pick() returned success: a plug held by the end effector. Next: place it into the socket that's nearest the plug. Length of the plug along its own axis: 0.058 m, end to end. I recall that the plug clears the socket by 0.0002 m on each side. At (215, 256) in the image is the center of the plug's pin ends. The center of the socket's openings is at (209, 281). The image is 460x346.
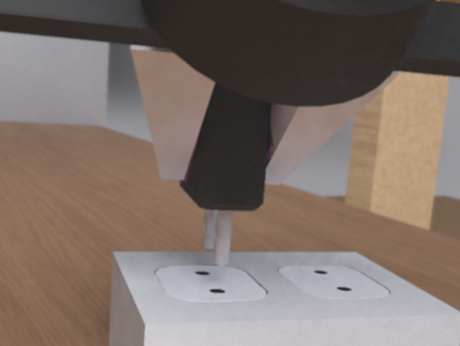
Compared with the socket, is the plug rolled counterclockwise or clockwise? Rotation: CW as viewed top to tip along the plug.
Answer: Clockwise
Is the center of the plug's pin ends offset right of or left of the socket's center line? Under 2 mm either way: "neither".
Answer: neither
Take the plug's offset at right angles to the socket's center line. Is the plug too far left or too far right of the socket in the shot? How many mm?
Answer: Right, 1.1 mm
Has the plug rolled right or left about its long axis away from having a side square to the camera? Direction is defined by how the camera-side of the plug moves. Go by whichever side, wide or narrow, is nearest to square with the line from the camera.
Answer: Right
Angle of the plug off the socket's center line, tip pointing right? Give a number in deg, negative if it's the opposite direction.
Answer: 0.0
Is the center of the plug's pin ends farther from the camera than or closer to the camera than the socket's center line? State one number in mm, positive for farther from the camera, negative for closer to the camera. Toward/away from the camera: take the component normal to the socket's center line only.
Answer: -3.4
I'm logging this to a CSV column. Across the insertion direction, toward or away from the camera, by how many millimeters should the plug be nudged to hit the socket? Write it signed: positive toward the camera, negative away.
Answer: -3.4
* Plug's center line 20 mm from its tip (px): (219, 189)
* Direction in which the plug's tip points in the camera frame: [-0.09, 0.98, 0.20]
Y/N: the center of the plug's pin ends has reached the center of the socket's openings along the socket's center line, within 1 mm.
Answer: No
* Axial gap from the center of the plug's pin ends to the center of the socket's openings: 8.9 mm
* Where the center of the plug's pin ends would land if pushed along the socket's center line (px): (212, 285)
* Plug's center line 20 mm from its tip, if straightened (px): (219, 189)
